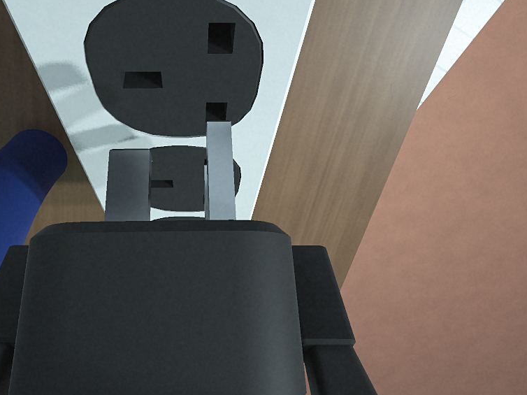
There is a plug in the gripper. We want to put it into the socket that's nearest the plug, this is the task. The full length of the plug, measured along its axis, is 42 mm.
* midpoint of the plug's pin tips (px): (168, 150)
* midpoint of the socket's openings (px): (175, 80)
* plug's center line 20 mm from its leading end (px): (166, 251)
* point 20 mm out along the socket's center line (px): (172, 154)
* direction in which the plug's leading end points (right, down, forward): [-0.01, -0.94, 0.35]
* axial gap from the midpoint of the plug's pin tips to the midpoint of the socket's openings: 0.0168 m
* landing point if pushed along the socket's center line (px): (171, 90)
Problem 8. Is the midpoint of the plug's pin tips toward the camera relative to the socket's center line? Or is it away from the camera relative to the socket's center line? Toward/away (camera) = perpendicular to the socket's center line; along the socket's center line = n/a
away
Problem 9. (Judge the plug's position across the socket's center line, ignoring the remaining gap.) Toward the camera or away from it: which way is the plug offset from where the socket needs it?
Away
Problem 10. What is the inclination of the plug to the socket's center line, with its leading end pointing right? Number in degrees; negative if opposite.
-2.0
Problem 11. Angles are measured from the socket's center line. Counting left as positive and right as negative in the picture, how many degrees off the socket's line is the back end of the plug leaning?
-2.0°
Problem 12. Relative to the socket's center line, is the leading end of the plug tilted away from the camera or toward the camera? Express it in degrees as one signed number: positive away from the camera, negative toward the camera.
-13.1
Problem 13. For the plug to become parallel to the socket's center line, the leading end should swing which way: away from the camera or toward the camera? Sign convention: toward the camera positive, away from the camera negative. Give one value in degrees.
-13.1
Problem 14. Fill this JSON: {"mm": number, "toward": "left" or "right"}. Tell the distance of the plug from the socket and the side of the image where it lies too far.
{"mm": 0.8, "toward": "left"}
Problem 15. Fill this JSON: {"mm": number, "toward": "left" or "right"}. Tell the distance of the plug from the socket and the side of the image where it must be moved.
{"mm": 0.8, "toward": "right"}
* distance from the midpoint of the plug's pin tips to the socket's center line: 0.0034 m
